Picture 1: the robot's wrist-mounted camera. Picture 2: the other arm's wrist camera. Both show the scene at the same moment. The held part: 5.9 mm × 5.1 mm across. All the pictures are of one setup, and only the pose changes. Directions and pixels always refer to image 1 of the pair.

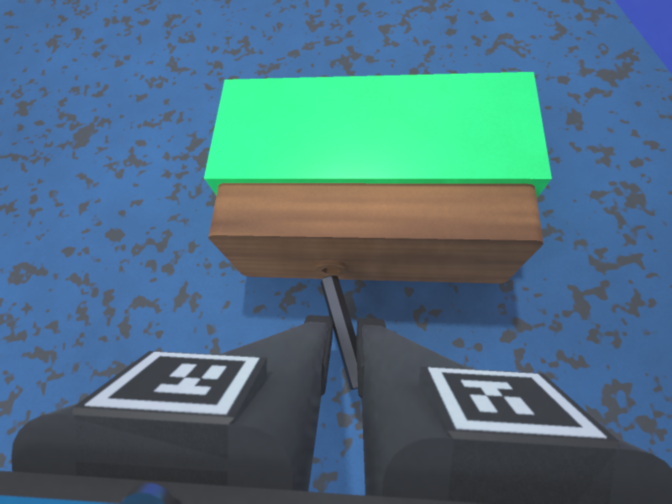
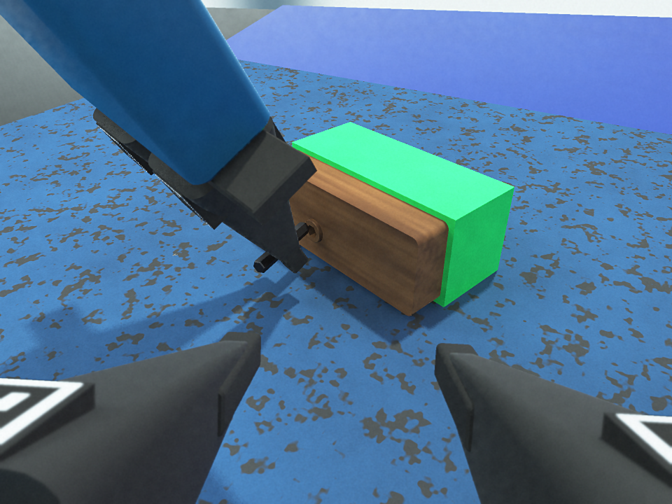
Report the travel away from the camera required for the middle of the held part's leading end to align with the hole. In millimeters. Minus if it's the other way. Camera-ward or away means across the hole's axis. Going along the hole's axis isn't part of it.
+4.0
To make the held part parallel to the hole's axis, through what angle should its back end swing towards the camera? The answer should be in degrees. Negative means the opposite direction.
-2
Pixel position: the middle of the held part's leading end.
[328, 278]
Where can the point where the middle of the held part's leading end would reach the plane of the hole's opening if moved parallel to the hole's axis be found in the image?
[329, 266]

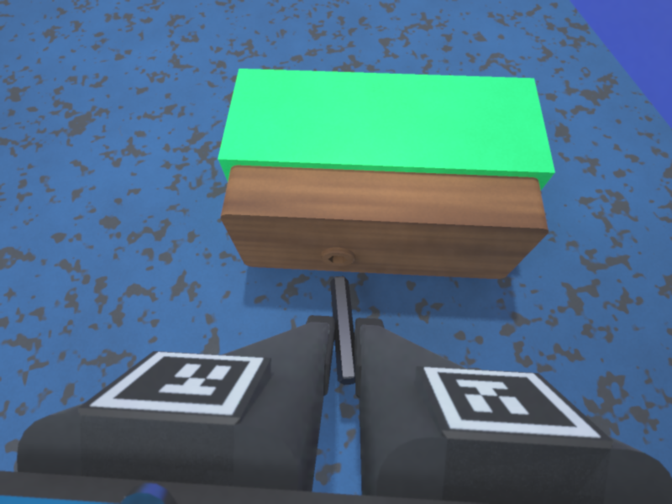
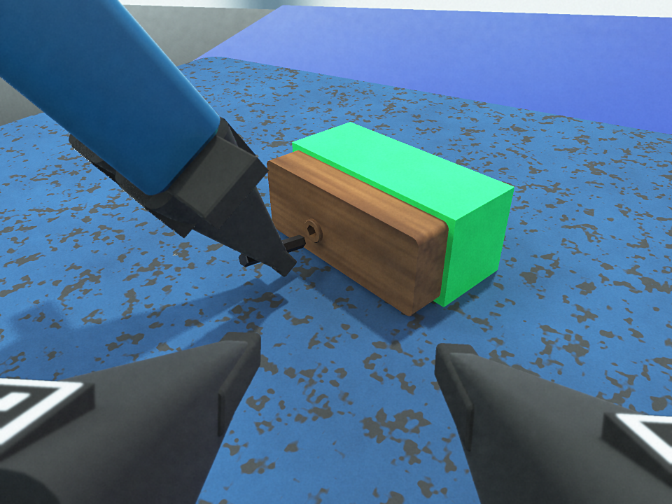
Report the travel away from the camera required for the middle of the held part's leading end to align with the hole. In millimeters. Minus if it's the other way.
-1.7
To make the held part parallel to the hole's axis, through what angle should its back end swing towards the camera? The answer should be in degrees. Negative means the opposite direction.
-14
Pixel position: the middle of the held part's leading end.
[339, 280]
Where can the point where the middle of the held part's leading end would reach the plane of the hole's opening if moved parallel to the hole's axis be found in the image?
[340, 261]
